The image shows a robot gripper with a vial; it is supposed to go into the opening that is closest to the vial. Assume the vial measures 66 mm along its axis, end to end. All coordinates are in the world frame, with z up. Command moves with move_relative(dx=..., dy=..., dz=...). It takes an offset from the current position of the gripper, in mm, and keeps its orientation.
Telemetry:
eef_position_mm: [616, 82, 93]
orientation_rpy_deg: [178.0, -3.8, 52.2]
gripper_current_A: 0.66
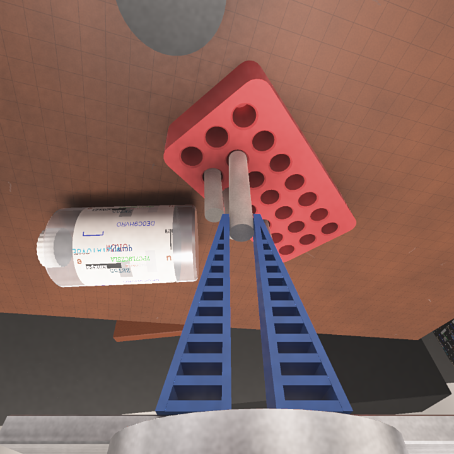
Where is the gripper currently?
[616, 82, 93]
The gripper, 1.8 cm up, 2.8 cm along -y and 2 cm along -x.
move_relative(dx=-20, dy=-28, dz=18)
